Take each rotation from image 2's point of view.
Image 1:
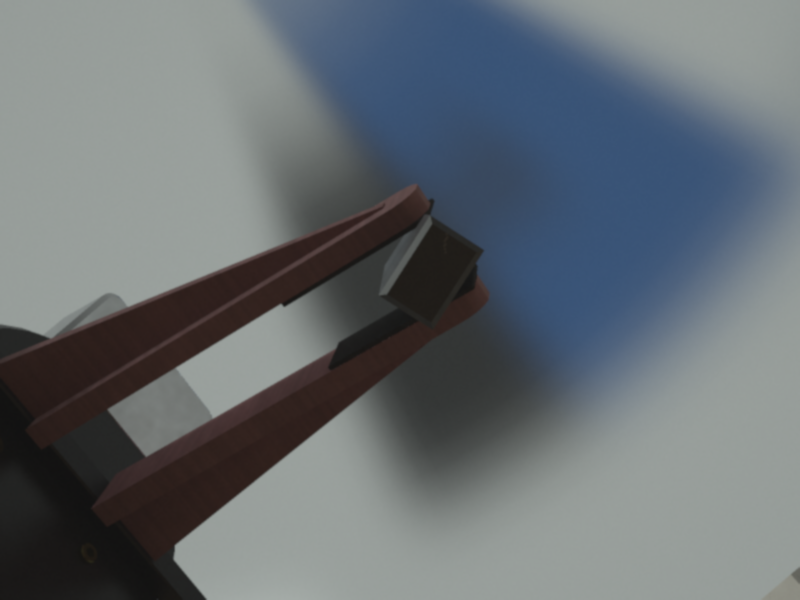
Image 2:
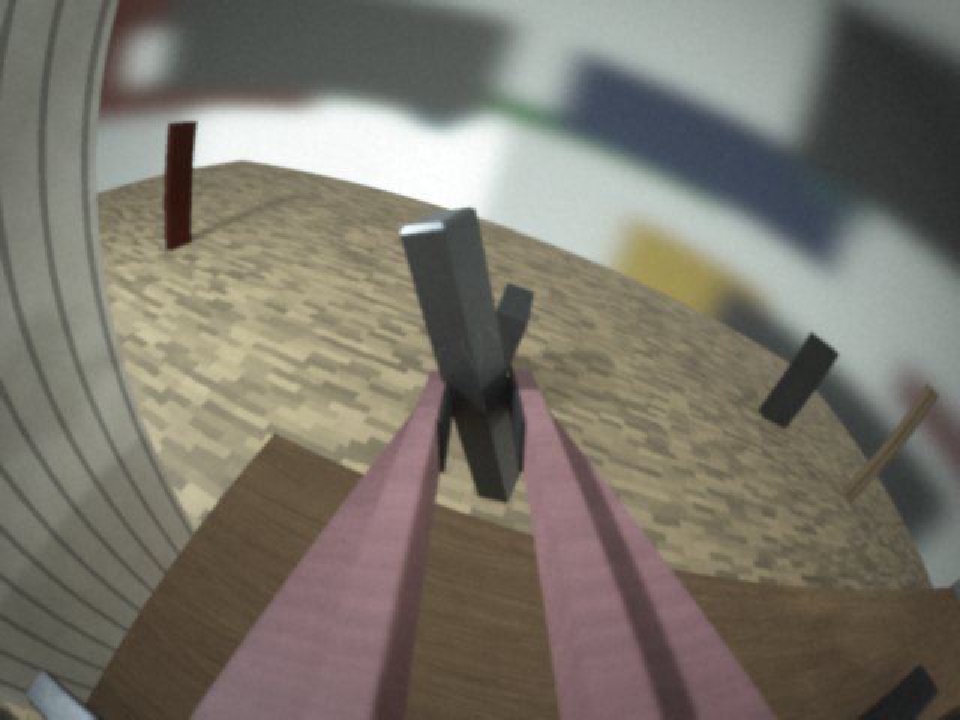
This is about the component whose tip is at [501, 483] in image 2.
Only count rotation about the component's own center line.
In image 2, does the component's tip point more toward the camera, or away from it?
Away
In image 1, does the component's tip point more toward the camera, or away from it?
Toward
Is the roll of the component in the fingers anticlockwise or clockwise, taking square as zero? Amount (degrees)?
Clockwise, 23°
